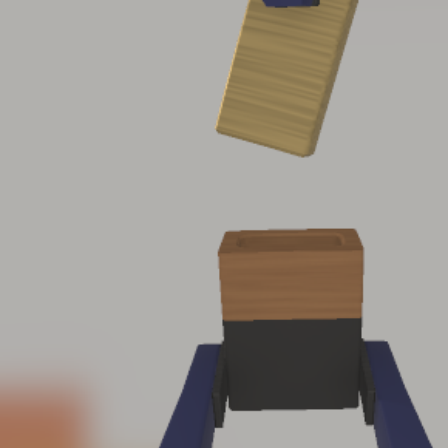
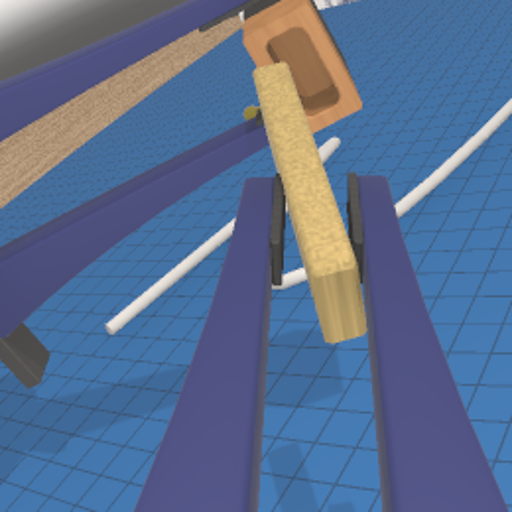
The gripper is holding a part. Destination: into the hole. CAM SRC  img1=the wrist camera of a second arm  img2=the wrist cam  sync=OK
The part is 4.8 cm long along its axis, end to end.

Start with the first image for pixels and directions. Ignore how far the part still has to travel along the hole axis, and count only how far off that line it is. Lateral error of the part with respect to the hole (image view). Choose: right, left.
Left

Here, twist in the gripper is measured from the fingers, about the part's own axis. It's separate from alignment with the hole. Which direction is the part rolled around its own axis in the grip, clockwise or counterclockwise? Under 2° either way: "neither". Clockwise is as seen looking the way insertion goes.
counterclockwise

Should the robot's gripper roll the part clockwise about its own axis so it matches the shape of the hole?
no

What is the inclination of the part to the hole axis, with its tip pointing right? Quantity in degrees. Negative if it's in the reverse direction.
-16

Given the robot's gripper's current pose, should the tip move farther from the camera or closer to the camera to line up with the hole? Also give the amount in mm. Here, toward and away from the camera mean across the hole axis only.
farther, 4.7 mm

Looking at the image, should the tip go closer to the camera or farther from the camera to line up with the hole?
farther
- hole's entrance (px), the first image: (290, 239)
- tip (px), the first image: (263, 144)
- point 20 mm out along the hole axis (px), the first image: (288, 127)
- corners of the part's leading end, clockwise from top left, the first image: (217, 133), (228, 132), (309, 156), (302, 157)
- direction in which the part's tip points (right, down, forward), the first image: [-0.26, 0.87, 0.43]
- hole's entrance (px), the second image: (304, 73)
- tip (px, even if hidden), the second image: (276, 100)
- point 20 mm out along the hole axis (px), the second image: (312, 111)
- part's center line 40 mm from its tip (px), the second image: (328, 266)
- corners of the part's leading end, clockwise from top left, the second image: (255, 69), (283, 62), (296, 128), (270, 135)
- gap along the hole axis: 17.8 mm
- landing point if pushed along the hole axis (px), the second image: (273, 67)
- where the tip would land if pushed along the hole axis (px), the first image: (266, 247)

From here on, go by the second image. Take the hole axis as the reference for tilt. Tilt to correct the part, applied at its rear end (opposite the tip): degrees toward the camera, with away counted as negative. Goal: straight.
15°

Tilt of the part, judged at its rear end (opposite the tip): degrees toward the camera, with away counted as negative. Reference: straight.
-15°

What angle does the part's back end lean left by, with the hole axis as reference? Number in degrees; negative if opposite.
-6

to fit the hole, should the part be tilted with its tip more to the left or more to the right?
right
